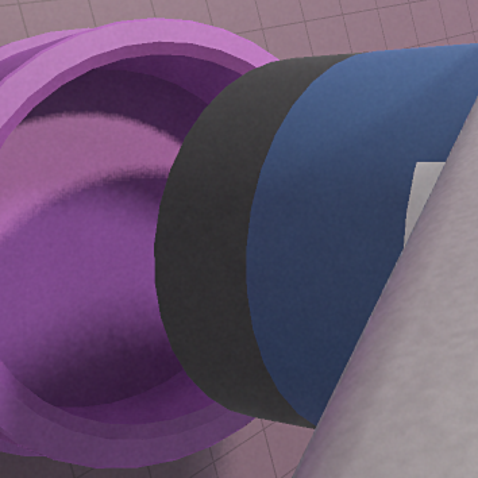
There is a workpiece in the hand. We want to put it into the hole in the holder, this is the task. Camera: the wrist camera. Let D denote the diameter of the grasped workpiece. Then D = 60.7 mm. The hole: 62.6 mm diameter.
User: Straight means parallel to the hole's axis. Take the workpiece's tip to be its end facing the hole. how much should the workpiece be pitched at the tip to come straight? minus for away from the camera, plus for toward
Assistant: -10.4°
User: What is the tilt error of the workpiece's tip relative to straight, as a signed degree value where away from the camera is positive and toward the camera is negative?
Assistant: -10.4°
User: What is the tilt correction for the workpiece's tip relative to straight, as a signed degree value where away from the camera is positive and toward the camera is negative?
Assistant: +10.4°
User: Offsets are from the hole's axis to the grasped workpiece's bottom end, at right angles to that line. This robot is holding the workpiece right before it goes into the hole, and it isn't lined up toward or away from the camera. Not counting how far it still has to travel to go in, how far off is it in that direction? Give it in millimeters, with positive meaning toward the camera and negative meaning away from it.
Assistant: -13.1 mm
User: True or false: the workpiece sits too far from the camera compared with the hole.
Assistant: True
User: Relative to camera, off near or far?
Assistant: Far
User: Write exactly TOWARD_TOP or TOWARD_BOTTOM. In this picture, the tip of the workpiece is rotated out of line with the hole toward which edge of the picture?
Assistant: TOWARD_TOP
